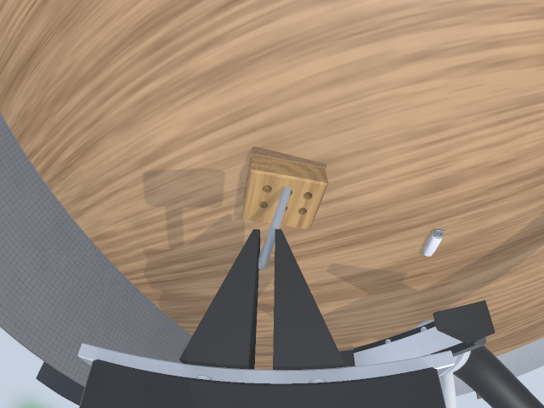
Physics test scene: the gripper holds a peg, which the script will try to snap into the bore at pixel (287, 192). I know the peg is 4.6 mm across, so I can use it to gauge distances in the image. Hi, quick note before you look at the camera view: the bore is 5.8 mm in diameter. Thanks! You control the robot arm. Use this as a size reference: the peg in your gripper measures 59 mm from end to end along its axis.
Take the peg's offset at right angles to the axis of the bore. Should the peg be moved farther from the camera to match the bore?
Yes

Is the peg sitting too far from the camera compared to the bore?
No

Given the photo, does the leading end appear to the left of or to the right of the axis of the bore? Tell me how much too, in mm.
0.2 mm left

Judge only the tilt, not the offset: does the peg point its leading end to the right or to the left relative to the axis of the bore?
Right

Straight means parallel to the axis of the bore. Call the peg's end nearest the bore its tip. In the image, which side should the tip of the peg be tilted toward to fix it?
Left
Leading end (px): x=287, y=189
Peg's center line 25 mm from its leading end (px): x=278, y=216
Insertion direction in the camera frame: [0.02, -0.63, 0.78]
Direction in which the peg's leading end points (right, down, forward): [0.24, -0.61, 0.75]
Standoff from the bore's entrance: 5.7 mm
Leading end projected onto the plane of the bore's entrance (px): x=287, y=184
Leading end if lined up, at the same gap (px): x=288, y=197
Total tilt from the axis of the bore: 12.7°
